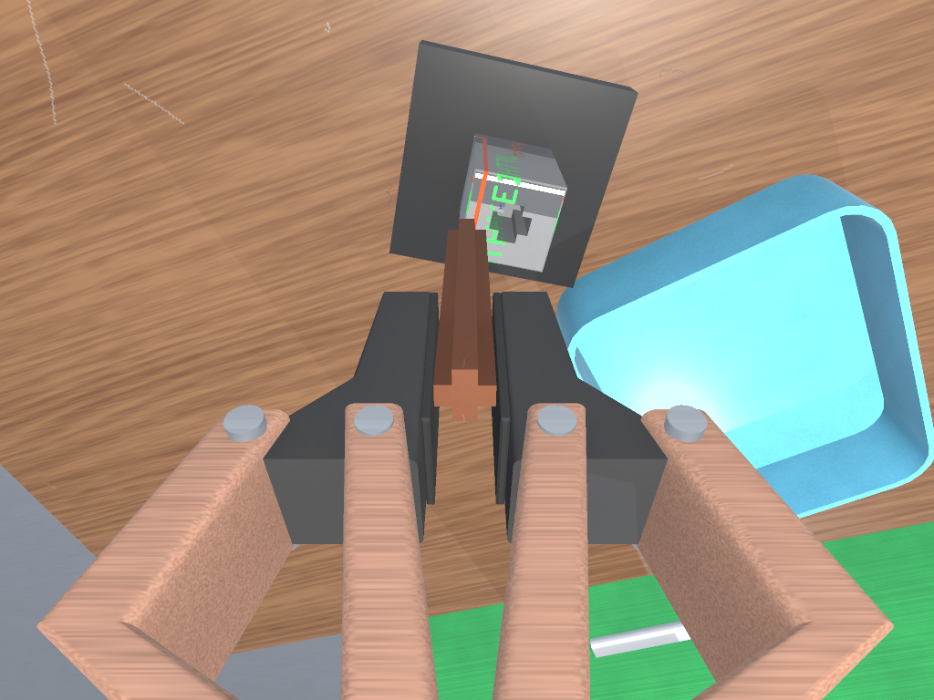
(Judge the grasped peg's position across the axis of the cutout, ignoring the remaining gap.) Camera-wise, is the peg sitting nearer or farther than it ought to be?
nearer

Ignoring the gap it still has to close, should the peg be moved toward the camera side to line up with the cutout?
No

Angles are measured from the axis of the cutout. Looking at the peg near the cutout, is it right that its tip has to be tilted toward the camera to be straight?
Yes

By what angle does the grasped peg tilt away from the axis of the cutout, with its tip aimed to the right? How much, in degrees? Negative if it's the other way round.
-1

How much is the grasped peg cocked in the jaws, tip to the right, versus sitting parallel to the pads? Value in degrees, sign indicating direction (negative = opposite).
0

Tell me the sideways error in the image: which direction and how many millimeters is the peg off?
Left, 10.5 mm

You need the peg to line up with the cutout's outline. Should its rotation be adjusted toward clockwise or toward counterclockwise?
It should be adjusted toward clockwise.
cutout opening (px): [510, 223]
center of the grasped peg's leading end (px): [467, 236]
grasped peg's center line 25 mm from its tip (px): [466, 281]
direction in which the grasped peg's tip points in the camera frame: [0.01, -0.51, 0.86]
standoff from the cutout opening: 11.7 mm
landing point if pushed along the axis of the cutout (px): [467, 218]
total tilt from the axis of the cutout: 2°
